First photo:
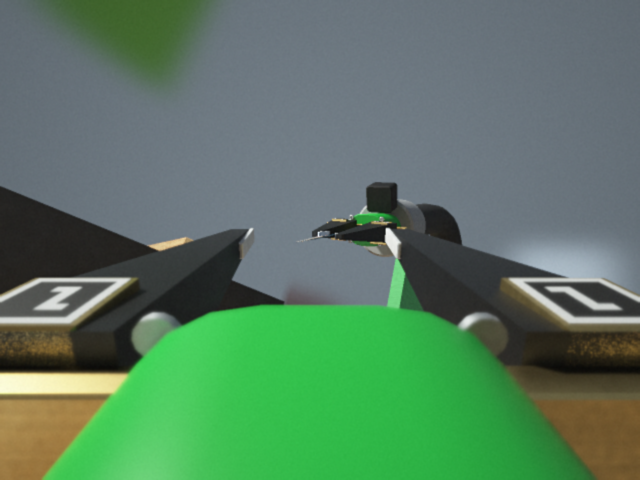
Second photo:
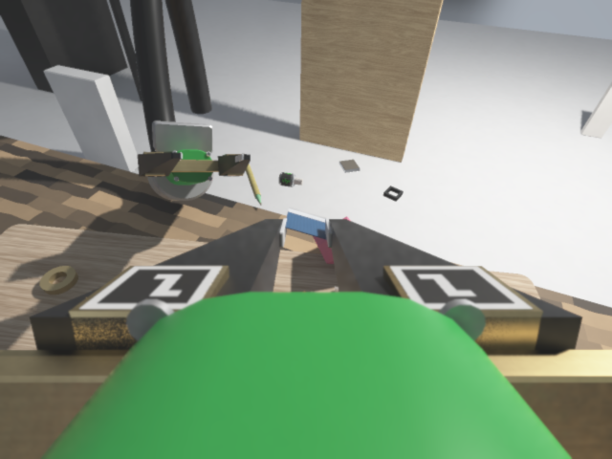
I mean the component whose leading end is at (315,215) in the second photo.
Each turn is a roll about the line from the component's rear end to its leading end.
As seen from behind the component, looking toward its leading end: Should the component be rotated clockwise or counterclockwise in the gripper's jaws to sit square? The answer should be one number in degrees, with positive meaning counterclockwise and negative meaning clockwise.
+17

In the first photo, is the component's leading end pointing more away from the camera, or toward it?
toward

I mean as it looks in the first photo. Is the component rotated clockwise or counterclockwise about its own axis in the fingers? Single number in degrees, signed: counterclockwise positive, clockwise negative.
+17

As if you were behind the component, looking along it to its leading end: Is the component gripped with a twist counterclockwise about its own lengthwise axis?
no

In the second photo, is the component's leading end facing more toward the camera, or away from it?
away

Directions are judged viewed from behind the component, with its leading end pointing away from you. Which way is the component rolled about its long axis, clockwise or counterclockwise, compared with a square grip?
clockwise
